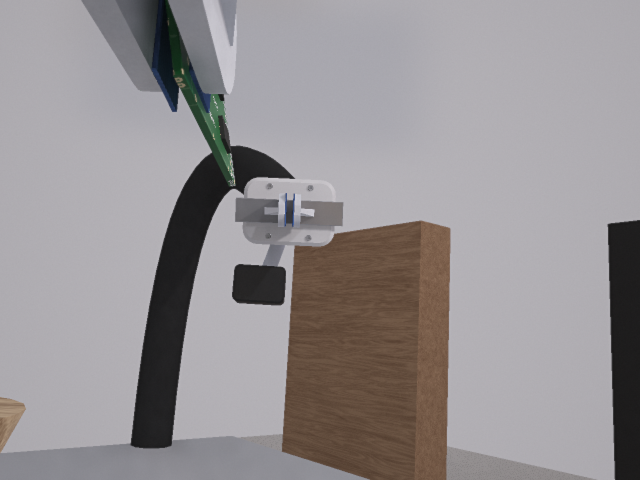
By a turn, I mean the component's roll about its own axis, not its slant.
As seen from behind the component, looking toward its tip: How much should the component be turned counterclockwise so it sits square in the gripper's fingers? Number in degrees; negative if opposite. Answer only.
-10
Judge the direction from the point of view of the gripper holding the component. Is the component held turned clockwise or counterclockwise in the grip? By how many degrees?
10° counterclockwise
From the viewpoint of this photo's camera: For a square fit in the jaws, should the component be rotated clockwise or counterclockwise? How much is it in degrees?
10° clockwise
